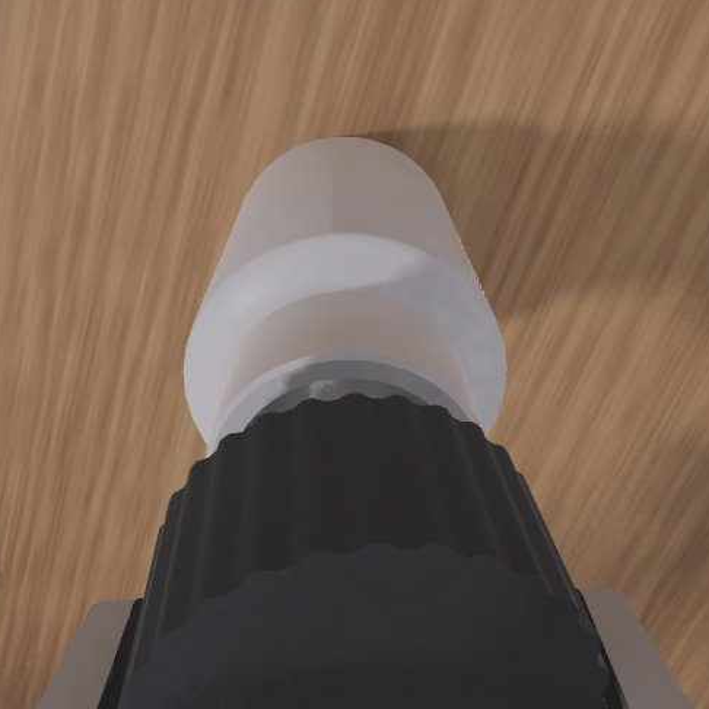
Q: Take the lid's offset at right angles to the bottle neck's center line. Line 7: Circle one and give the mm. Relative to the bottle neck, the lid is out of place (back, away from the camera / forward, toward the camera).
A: Forward, toward the camera, 2 mm

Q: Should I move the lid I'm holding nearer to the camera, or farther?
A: I should move it farther.

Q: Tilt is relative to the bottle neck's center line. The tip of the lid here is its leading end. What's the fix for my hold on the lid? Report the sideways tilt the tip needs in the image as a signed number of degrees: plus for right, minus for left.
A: 4.1°
